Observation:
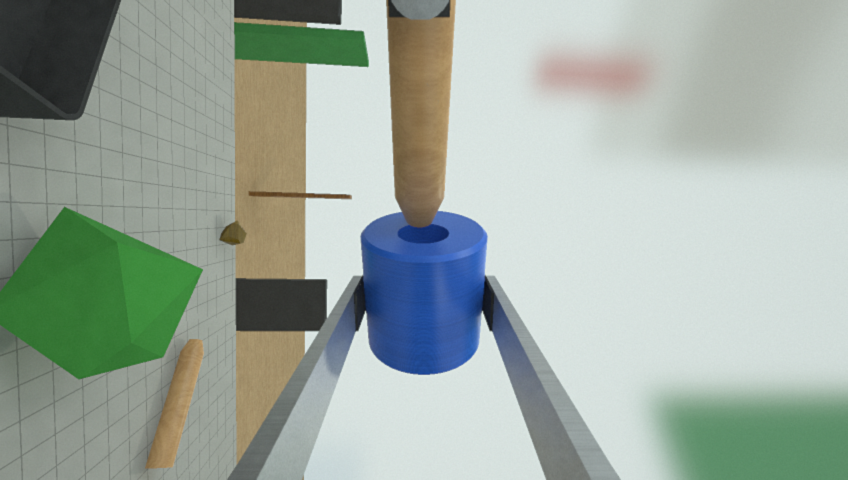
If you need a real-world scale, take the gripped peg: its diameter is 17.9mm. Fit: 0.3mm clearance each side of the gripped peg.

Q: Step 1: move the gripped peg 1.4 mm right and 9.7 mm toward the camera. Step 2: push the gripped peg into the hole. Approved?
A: Not yet. Tilt the gripped peg's back end 15° away from the camera, pivoting on its tip. Then make that move, and push it straight in.
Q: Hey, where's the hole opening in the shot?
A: (423,232)
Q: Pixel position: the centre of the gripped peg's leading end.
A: (419,219)
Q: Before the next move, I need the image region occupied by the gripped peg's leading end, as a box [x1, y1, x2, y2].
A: [405, 211, 432, 227]
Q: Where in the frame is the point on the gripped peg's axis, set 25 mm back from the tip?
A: (419,158)
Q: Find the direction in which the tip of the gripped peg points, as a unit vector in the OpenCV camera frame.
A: [-0.01, 0.77, 0.63]
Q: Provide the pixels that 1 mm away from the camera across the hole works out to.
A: 1.1
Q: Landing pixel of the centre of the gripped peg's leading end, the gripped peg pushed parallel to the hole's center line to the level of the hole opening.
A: (419,222)
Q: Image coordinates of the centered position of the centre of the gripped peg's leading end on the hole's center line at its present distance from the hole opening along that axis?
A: (423,228)
